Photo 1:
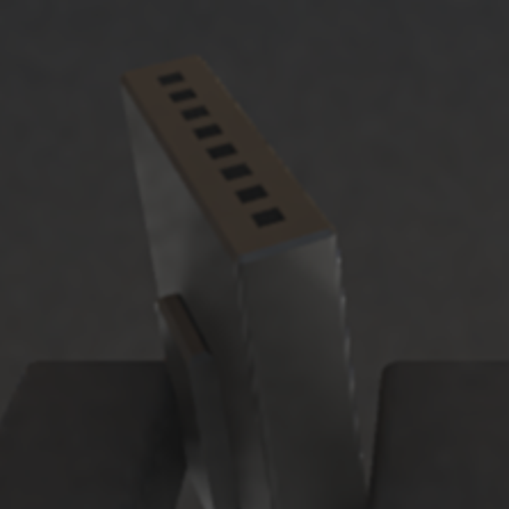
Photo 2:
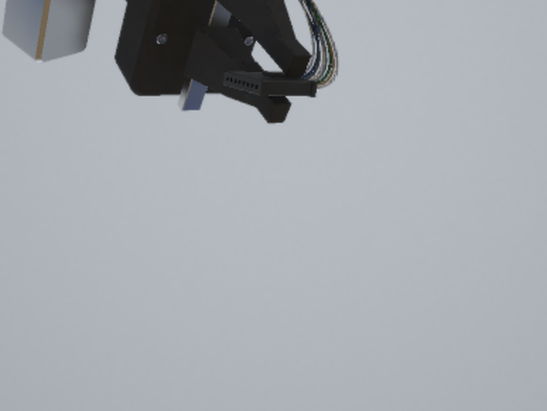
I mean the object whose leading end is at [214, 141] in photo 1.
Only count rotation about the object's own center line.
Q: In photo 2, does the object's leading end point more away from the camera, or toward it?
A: toward

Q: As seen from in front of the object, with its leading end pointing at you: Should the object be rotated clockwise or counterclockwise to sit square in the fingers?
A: clockwise

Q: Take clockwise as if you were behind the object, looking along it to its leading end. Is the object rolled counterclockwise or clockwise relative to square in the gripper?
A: clockwise
